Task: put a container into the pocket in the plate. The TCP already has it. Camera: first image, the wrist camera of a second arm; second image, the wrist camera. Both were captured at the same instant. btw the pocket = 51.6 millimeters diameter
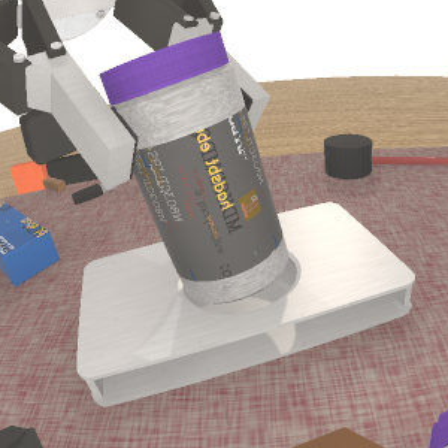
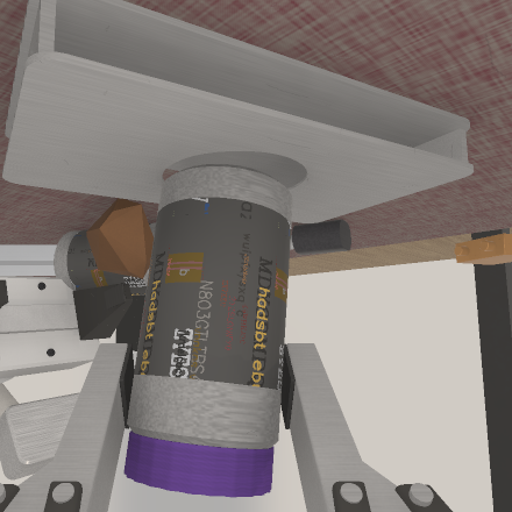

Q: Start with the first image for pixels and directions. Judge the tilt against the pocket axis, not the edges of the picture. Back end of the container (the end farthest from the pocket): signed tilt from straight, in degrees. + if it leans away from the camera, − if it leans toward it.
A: 3°
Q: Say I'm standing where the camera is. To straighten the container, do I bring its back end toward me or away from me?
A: Toward
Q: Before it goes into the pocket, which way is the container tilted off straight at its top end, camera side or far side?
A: Far side
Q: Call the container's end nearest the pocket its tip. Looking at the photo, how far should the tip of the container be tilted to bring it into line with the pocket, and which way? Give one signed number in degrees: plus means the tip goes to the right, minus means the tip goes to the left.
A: -10°
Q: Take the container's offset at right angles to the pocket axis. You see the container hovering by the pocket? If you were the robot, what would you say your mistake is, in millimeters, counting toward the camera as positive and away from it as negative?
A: +3.4 mm
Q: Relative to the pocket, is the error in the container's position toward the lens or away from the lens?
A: Toward the lens
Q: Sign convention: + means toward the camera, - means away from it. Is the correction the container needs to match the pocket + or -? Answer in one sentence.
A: The correction is -.
